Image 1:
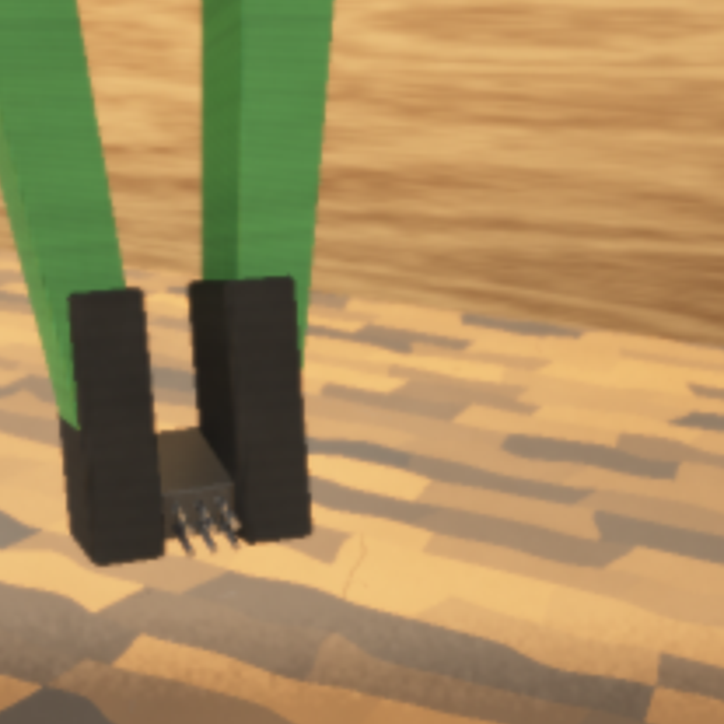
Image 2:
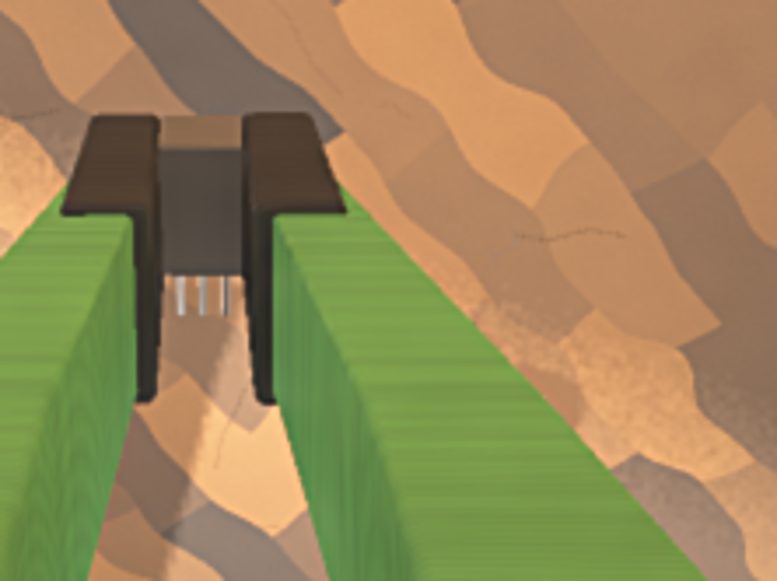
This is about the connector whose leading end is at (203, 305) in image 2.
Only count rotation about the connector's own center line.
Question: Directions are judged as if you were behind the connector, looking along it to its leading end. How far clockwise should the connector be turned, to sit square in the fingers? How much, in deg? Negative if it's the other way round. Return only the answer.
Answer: -1.4

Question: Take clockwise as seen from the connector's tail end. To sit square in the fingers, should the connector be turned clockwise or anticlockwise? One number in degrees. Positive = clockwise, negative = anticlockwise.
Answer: -1.4

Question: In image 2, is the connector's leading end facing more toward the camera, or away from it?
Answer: away

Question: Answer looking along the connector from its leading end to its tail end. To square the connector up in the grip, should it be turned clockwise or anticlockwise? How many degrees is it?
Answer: clockwise, 1.4°
